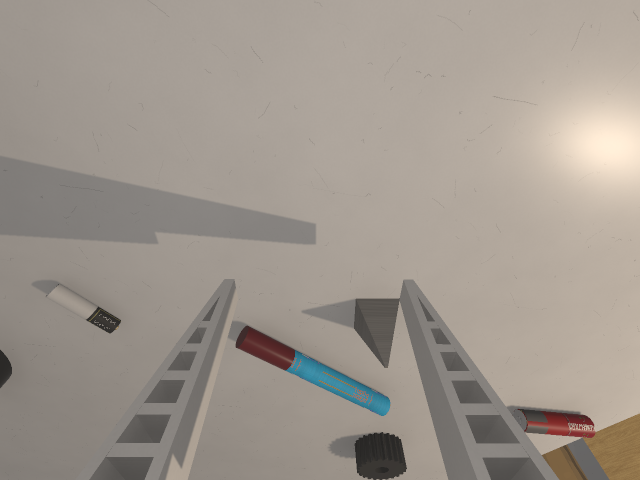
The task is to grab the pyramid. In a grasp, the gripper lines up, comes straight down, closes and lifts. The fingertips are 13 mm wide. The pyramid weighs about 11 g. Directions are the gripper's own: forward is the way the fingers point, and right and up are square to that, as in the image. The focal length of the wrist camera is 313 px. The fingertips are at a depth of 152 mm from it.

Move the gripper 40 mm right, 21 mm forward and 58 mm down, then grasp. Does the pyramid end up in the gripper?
Yes

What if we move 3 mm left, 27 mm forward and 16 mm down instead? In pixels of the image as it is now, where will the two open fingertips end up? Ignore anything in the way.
[244, 277] and [381, 278]

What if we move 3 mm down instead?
[237, 293] and [400, 294]

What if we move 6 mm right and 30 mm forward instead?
[258, 252] and [400, 253]

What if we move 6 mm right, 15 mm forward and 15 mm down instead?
[257, 291] and [402, 291]
